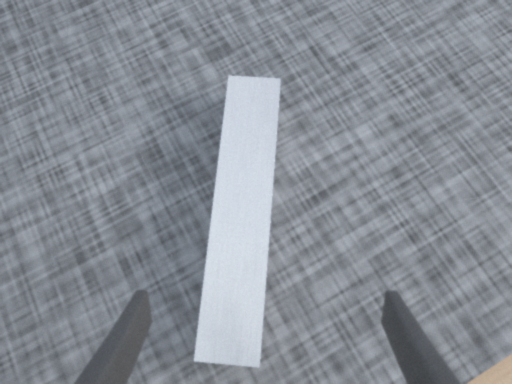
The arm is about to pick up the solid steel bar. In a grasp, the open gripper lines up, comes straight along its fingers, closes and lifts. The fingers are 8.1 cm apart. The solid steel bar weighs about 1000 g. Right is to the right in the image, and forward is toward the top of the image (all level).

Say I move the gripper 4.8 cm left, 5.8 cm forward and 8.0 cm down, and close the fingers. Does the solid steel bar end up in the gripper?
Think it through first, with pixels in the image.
Open fingertips: (118, 206) and (252, 205)
Their height above the table: 1.0 cm
Way in: a finger hits the solid steel bar at (257, 234).
Answer: No.

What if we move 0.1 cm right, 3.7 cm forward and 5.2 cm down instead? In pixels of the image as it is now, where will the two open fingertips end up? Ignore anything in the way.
(188, 231) and (346, 231)
